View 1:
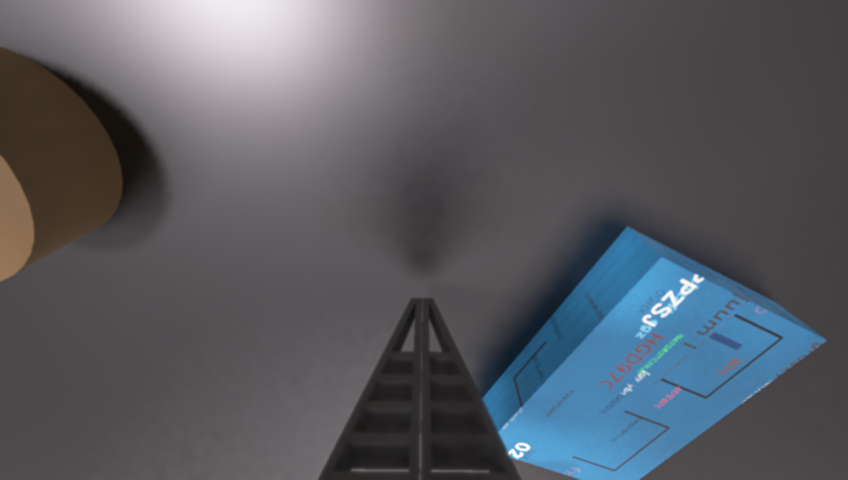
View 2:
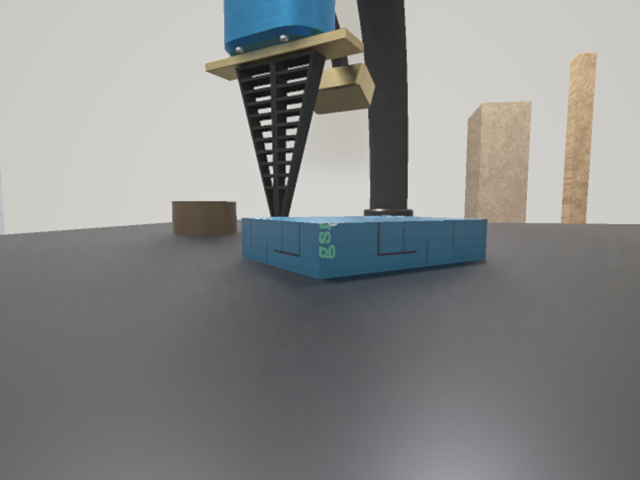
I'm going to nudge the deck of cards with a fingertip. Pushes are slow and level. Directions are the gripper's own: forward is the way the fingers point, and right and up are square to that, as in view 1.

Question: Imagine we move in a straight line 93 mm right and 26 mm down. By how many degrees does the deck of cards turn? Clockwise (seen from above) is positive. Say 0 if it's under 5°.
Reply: 33

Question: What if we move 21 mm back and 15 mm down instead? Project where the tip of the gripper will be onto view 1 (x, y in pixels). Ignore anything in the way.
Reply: (421, 390)
